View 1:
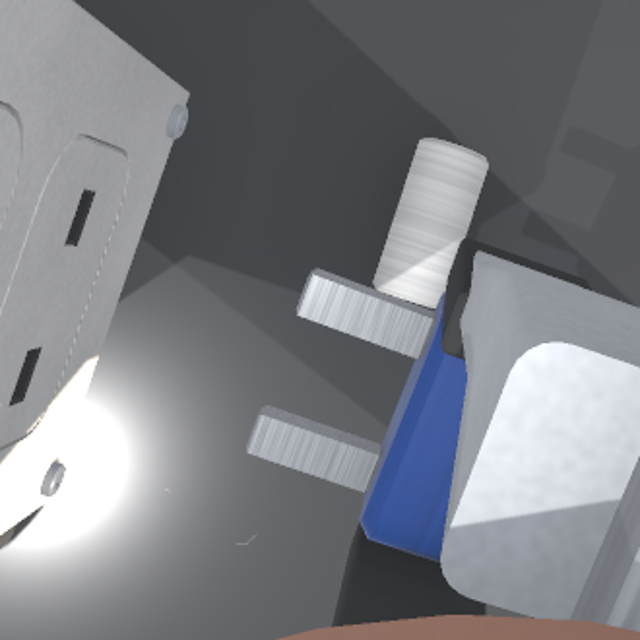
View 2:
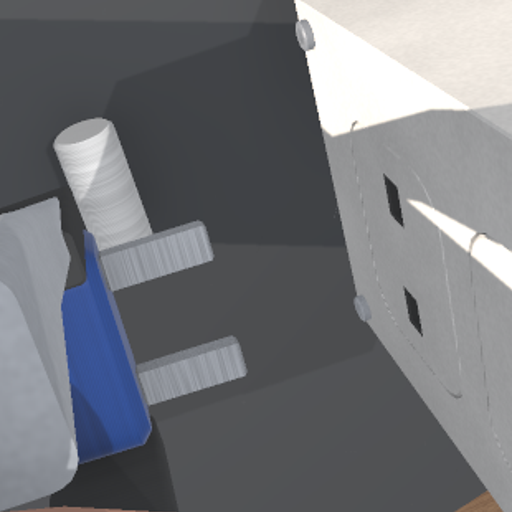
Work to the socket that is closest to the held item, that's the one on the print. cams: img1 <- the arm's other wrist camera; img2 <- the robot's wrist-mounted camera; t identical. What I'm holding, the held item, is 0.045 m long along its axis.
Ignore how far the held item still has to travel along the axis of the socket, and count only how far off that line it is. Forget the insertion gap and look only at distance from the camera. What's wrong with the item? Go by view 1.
Too far from the camera.
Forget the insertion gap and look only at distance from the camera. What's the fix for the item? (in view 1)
Move it toward the camera.
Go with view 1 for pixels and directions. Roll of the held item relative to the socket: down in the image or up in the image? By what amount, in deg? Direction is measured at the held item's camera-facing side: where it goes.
Down, 13 degrees
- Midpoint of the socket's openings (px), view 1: (53,297)
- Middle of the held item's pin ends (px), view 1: (278,360)
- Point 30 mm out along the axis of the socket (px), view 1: (275,369)
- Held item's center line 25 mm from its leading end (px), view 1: (443,418)
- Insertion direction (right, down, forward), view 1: [-0.93, -0.32, -0.16]
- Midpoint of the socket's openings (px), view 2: (403,258)
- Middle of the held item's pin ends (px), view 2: (225,298)
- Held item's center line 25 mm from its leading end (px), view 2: (86,340)
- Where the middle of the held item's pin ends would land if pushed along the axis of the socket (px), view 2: (388,242)
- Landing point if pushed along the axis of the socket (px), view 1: (70,292)
